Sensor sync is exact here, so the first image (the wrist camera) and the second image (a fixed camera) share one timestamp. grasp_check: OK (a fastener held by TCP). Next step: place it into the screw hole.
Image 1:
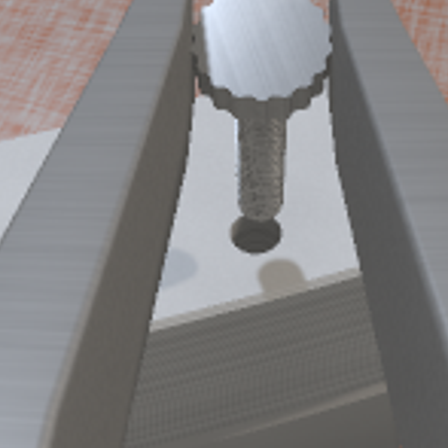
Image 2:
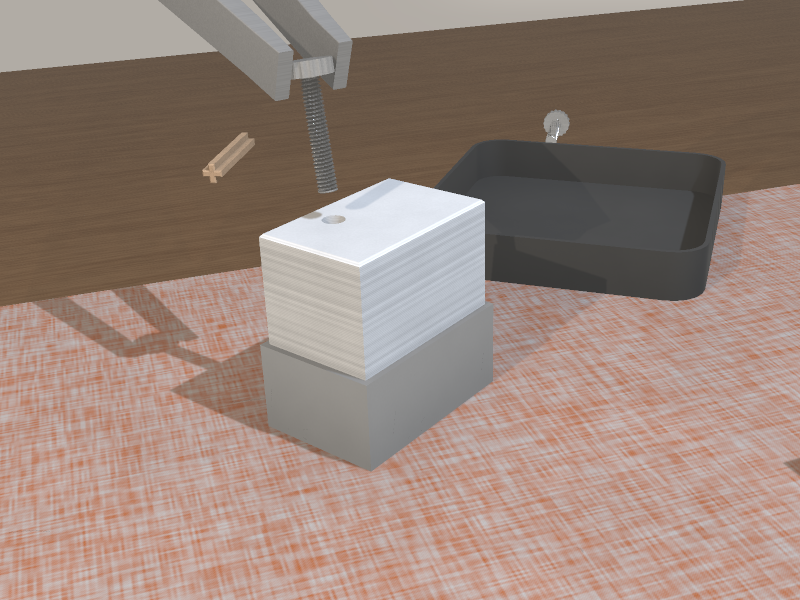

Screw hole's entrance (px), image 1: (255, 232)
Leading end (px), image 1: (260, 201)
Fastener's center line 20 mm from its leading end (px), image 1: (260, 145)
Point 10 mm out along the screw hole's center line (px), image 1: (255, 199)
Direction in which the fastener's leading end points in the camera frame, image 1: [0.00, 0.60, 0.80]
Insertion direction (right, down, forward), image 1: [0.00, 0.74, 0.67]
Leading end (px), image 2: (328, 191)
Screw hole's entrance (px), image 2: (333, 219)
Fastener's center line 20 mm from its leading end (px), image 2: (319, 139)
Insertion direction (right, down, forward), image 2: [0.03, 0.90, 0.43]
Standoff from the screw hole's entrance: 11.4 mm
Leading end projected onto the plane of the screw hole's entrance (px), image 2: (330, 219)
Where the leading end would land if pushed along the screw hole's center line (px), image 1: (260, 239)

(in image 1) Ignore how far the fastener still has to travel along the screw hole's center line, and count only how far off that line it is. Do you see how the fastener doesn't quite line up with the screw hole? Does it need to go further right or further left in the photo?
It needs to go further left.

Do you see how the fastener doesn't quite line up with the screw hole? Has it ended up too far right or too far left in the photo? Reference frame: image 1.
It's ended up too far right.

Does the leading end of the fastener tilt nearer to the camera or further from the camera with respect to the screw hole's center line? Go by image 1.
Further

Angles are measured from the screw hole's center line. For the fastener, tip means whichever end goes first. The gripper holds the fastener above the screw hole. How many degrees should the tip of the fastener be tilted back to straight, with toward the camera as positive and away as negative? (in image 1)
+11°

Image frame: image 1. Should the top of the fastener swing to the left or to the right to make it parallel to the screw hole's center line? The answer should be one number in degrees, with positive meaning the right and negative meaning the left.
0

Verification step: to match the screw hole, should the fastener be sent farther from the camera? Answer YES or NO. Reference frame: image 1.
YES

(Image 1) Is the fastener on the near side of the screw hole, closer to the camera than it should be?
Yes
